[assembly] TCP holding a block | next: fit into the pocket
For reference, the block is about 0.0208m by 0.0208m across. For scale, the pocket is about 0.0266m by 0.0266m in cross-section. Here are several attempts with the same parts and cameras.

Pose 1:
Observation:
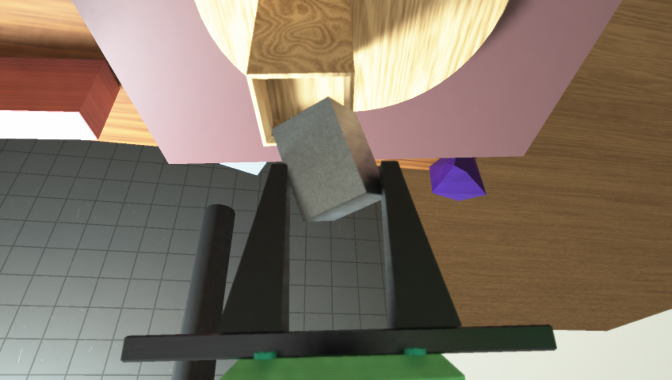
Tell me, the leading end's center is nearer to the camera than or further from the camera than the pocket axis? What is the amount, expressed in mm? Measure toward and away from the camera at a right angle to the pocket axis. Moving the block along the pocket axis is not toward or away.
Nearer, 5 mm
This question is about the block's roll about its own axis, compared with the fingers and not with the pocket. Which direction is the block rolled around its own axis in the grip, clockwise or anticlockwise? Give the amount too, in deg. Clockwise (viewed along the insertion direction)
Anticlockwise, 27°
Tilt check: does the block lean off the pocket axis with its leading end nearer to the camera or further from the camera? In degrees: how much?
Nearer, 19°
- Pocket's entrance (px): (304, 113)
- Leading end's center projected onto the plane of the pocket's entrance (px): (315, 101)

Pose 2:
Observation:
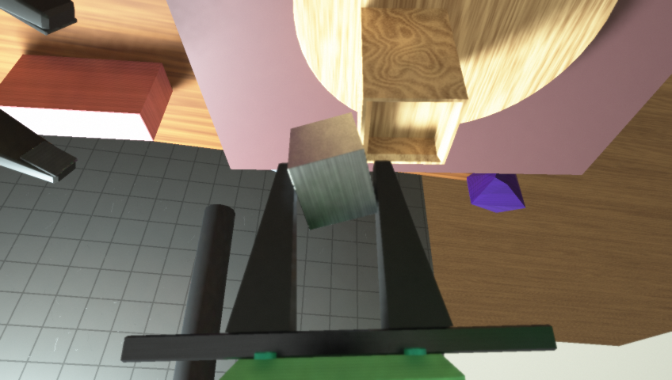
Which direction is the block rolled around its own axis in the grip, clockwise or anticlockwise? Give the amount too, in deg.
Anticlockwise, 13°
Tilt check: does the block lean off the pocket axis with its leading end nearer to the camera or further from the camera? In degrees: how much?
Further, 26°
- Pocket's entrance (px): (407, 134)
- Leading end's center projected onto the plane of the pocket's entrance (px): (329, 134)

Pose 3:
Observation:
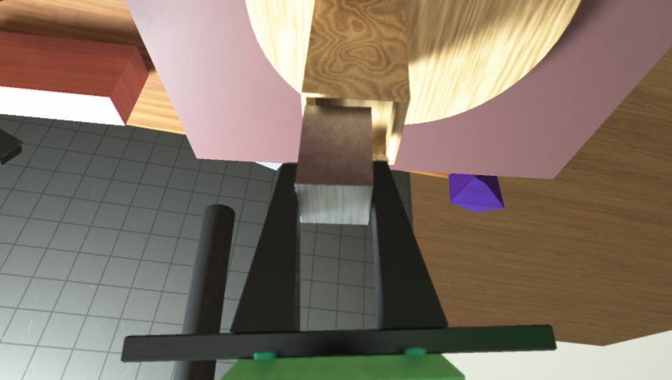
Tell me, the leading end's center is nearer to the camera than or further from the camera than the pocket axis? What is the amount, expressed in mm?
Nearer, 3 mm
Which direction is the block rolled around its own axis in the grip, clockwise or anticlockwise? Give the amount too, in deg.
0°
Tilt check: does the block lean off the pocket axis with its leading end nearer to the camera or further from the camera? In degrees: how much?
Further, 1°
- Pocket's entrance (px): (352, 132)
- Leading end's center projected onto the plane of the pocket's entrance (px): (338, 126)
